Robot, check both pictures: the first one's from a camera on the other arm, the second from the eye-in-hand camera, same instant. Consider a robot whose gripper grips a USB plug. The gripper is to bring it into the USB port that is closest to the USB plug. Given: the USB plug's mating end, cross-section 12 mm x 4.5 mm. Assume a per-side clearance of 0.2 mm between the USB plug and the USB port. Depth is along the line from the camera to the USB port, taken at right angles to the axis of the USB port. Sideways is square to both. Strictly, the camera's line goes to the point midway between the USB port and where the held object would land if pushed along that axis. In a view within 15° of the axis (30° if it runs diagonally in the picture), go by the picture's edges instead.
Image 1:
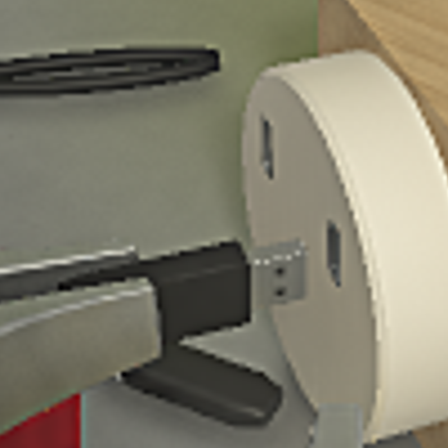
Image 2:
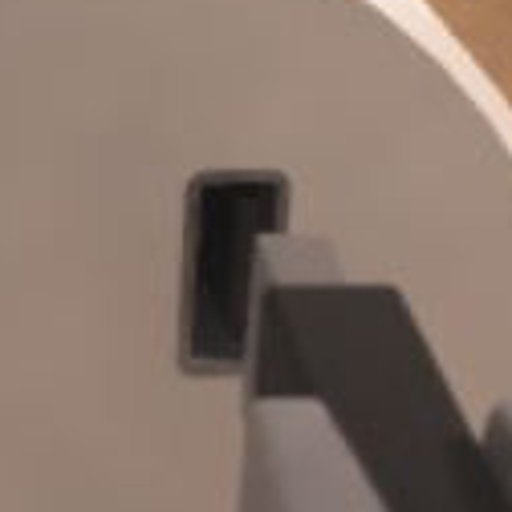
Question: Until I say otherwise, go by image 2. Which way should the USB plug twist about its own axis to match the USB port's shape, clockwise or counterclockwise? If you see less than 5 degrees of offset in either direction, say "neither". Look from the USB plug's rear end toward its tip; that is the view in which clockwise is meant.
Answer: neither
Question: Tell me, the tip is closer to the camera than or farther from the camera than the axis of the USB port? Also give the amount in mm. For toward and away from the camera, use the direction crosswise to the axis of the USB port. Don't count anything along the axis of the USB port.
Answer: Farther, 1 mm
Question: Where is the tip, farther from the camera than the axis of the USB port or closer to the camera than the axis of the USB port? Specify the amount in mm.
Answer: Farther, 1 mm
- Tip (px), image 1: (304, 268)
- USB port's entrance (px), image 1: (334, 252)
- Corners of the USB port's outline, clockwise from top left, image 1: (330, 220), (339, 235), (338, 284), (329, 269)
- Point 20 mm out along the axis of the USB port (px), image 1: (237, 276)
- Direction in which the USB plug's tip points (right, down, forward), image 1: [0.94, -0.22, 0.27]
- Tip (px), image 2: (284, 325)
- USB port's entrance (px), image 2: (233, 274)
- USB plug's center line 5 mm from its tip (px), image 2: (298, 360)
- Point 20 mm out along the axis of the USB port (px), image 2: (299, 411)
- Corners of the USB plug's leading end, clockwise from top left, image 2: (253, 232), (330, 233), (313, 415), (239, 414)
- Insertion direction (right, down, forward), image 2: [-0.01, -0.37, 0.93]
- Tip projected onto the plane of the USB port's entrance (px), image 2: (261, 280)
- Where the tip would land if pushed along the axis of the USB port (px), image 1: (337, 260)
